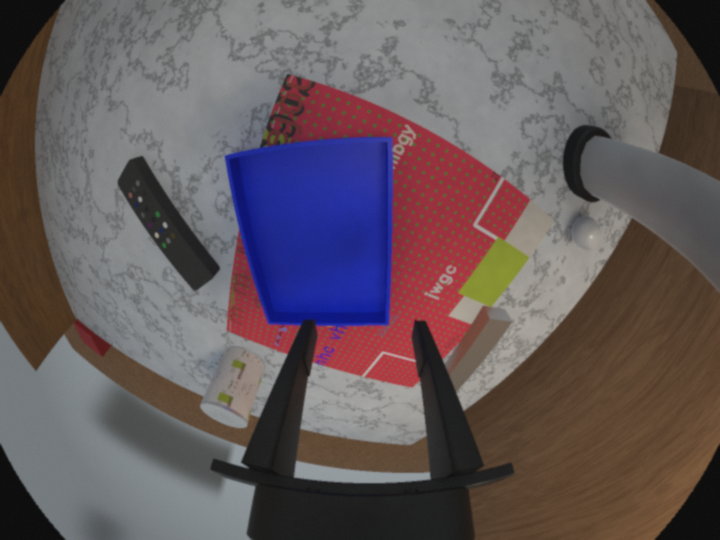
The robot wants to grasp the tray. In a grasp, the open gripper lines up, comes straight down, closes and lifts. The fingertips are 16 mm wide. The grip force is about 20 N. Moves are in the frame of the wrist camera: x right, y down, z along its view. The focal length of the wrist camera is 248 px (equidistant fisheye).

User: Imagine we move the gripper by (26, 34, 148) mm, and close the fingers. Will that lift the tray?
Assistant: No
